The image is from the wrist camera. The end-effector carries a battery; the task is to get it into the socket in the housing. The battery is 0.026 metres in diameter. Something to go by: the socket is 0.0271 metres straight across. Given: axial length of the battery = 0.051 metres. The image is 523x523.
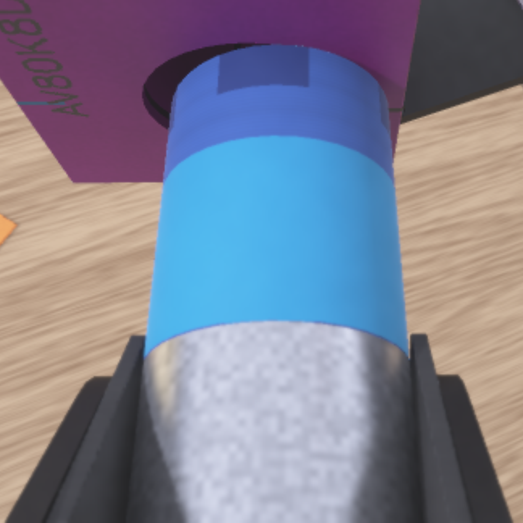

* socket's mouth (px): [254, 104]
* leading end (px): [280, 113]
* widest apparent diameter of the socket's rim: 222 px
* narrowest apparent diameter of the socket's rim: 108 px
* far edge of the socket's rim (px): [254, 151]
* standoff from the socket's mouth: 1.8 mm
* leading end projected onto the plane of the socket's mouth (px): [280, 100]
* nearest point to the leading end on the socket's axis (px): [253, 117]
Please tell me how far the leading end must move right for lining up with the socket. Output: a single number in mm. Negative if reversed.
-3.2
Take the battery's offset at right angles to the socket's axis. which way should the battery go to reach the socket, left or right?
left
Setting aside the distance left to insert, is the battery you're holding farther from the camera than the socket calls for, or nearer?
Nearer
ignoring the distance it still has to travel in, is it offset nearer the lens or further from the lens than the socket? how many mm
nearer the lens, 1.0 mm
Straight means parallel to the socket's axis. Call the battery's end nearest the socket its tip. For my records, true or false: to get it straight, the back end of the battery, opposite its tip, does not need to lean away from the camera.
False
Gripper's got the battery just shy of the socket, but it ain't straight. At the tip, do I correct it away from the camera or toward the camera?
Toward
